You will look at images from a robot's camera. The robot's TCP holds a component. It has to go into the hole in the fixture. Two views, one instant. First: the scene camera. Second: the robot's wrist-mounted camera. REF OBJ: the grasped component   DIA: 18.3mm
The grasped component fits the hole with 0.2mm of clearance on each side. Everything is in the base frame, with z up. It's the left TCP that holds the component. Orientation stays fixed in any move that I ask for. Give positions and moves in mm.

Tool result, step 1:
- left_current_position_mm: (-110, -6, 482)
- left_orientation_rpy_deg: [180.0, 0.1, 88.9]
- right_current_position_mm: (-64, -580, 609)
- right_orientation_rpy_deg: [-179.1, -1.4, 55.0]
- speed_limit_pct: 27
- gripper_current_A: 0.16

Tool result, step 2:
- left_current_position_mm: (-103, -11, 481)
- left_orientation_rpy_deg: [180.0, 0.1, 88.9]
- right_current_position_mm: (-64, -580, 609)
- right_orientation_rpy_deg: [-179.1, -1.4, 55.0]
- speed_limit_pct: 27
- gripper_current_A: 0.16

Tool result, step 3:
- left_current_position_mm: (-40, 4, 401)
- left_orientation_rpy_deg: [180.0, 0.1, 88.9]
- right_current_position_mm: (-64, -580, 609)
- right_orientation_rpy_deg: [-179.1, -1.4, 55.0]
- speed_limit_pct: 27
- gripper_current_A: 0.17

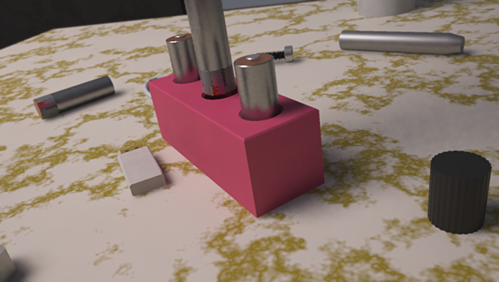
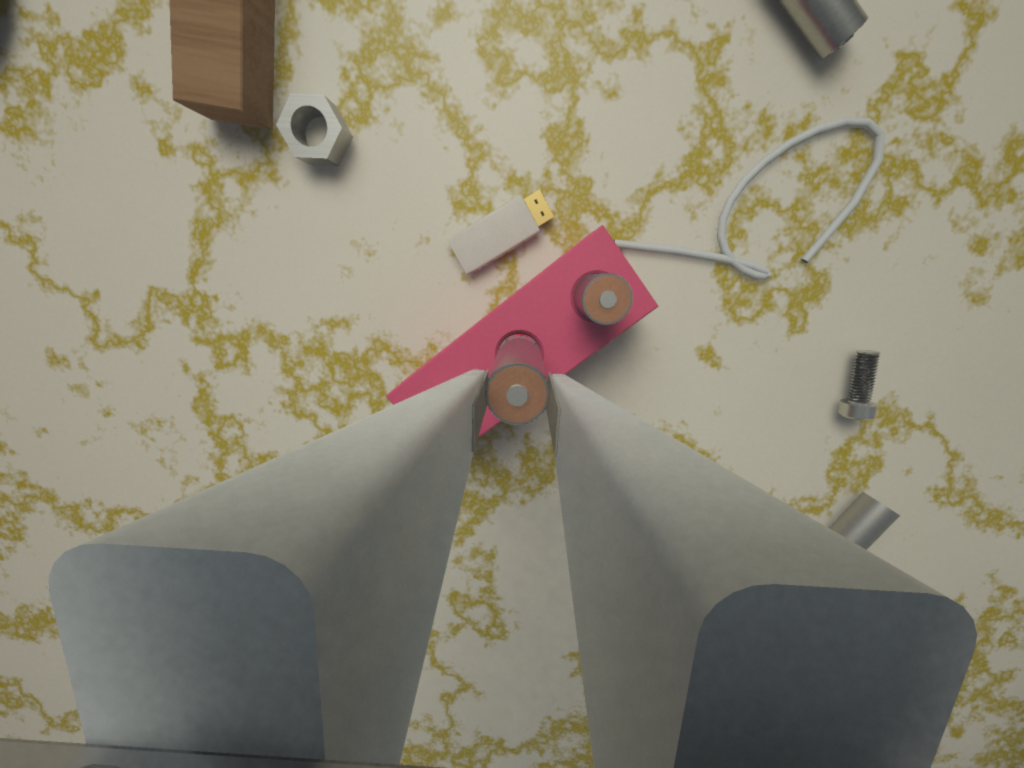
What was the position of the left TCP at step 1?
(-110, -6, 482)

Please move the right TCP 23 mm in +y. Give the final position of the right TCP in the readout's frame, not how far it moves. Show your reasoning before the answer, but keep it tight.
Now at (-64, -580, 609)
Move by (0, 23, 0)
x: -64 + 0 = -64
y: -580 + 23 = -557
z: 609 + 0 = 609
So: (-64, -557, 609)
